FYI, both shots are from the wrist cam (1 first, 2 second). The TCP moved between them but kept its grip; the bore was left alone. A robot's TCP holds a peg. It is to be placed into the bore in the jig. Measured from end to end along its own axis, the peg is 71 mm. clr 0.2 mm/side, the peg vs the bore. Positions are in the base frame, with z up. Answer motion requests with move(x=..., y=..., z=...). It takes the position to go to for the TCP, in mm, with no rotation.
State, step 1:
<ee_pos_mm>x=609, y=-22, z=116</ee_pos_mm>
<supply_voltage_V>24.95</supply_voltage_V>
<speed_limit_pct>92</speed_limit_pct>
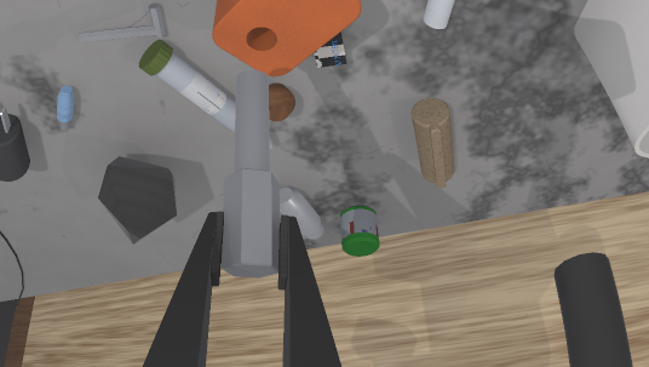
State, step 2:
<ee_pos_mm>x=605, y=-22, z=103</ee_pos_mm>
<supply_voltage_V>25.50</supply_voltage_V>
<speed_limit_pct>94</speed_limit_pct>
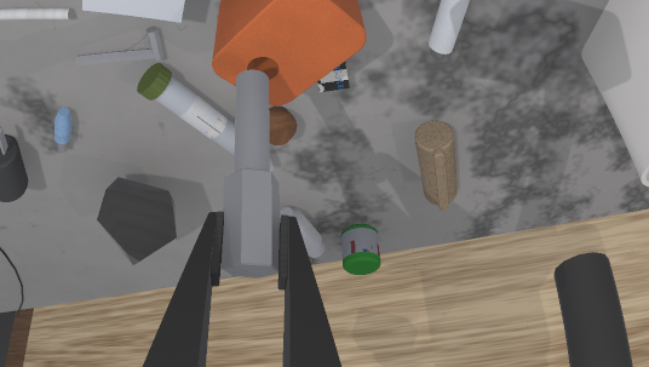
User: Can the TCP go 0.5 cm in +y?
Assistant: move(x=605, y=-17, z=103)

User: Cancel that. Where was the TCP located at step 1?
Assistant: x=609, y=-22, z=116
